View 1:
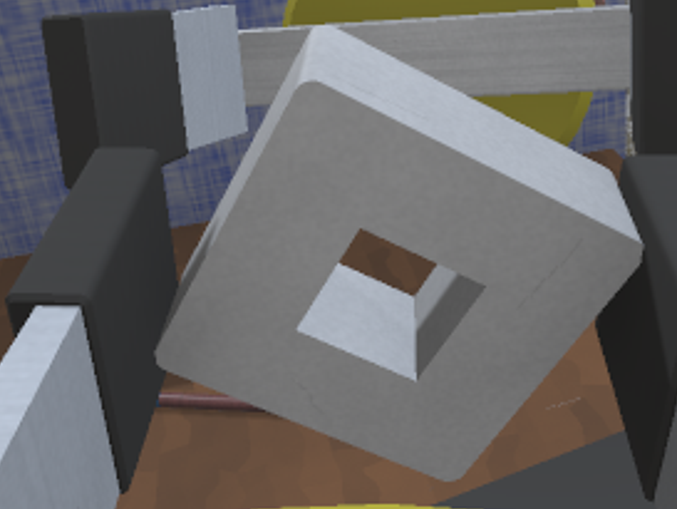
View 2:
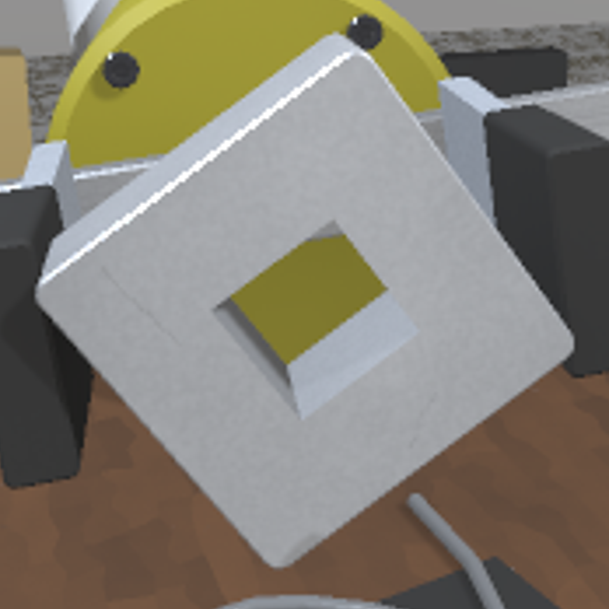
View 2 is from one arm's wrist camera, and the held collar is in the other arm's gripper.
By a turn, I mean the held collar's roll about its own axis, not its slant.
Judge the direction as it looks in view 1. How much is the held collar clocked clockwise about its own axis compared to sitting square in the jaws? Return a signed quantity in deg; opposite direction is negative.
28

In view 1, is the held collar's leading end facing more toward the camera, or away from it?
away
